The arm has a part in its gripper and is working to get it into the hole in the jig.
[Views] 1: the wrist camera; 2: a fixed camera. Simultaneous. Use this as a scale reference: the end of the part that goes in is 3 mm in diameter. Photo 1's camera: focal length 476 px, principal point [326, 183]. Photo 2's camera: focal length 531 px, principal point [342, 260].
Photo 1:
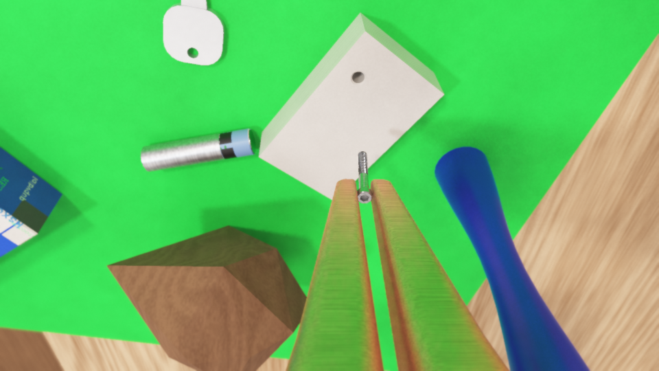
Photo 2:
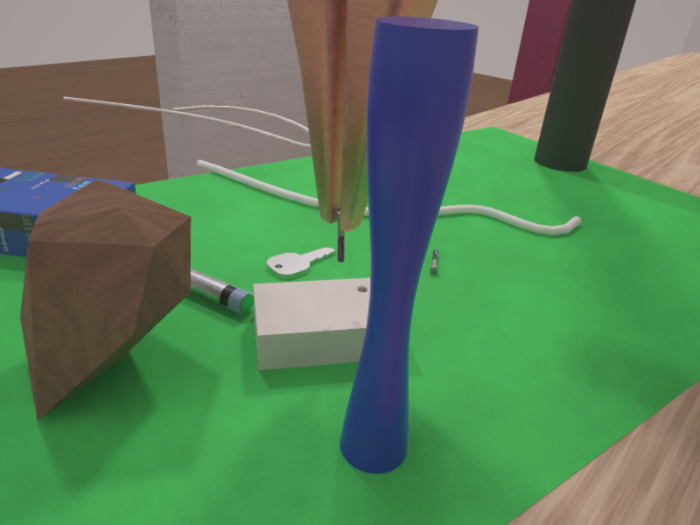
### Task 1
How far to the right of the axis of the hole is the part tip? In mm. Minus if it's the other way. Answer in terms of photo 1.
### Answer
-3.1

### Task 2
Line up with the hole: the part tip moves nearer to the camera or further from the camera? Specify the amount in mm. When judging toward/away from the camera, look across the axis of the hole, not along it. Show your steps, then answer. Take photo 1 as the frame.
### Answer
Photo 1: leading end at [362, 154], hole at [358, 78]
Photo 2: leading end at [340, 260], hole at [362, 289]
Let g be the gap along the axis, d the offset away from photo 1's camera, and s the offset to the right in photo 1
s ≈ -3.1 mm
In photo 1 it looks 23.9 mm out along the axis: 0.45 g + 0.89 d + 0.02 s = 23.9
In photo 2 it looks 10.4 mm out along the axis: 0.84 g - 0.49 d - 0.23 s = 10.4
Solving: g = 21.0 mm, d = 16.3 mm
Answer: 16.3 mm nearer

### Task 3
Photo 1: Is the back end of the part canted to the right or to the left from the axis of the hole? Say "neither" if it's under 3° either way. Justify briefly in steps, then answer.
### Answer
Leading end at [362, 154]
20 mm back along its center line: [364, 194]
If it were straight, that would be at [368, 194]
The difference has a component of 4.4 px to the left
At about 3.46 px/mm, that's 4.4 / 3.46 = 1.3 mm
Its back end leans asin(1.3 / 20) = 4° that way, so its leading end points to the right
Answer: left

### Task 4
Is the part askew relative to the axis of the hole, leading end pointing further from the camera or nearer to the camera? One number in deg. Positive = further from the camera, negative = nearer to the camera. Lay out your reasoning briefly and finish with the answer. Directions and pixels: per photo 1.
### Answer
Leading end at [362, 154]
20 mm back along its center line: [364, 194]
If it were straight, that would be at [368, 194]
The difference has a component of 0.8 px nearer to the camera
At about 2.63 px/mm, that's 0.8 / 2.63 = 0.3 mm
Its back end leans asin(0.3 / 20) = 1° that way, so its leading end points further from the camera
Answer: +1
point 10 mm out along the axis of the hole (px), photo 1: [361, 92]
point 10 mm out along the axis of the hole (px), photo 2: [364, 269]
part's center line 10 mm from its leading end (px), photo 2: [341, 238]
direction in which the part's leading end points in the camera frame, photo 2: [-0.01, 0.89, 0.46]
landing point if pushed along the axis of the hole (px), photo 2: [338, 304]
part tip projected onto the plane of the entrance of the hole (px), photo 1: [356, 120]

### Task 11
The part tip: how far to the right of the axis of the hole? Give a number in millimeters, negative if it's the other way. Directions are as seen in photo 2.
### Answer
-10.0

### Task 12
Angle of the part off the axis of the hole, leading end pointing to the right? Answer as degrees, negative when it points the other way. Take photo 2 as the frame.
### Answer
+3
